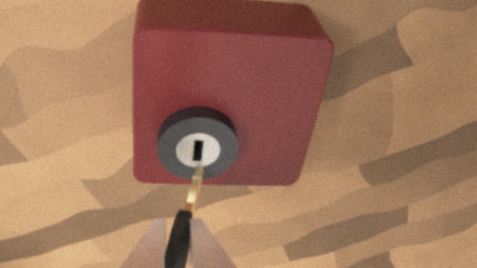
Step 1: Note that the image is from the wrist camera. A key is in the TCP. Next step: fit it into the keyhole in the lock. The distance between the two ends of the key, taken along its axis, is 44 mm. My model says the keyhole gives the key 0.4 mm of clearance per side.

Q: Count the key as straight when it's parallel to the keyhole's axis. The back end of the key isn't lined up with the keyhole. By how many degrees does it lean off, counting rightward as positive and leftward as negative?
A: -15°
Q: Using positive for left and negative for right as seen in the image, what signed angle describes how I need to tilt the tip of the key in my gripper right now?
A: 15°
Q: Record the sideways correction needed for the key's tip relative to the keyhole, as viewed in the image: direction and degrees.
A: Left, 15°
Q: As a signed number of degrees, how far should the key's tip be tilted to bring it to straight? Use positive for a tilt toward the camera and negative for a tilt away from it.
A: -11°
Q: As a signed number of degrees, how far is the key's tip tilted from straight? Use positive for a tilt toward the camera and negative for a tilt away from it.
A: +11°
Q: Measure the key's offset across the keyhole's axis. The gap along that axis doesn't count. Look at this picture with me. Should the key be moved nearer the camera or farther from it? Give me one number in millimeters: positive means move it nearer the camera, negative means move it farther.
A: +6.0 mm
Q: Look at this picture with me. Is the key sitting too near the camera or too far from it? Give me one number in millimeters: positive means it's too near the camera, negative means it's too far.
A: -6.0 mm
